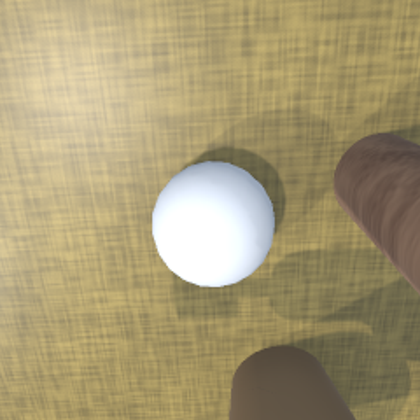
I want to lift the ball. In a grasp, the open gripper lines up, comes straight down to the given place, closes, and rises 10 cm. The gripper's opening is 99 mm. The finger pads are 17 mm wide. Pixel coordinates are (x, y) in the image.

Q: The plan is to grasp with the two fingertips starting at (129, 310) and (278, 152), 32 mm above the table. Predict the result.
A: It's held firmly, and lifts cleanly.
